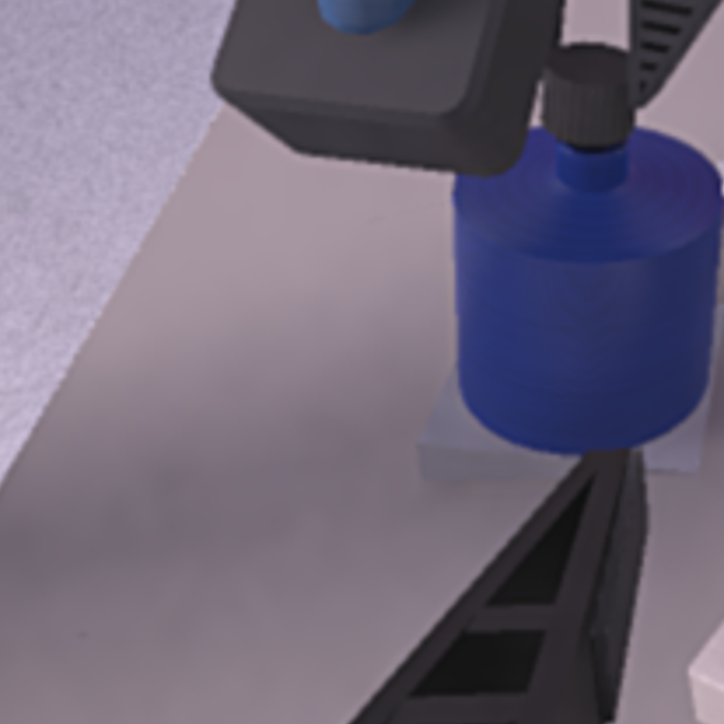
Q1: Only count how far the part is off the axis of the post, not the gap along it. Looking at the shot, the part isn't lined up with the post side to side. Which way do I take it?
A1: Right
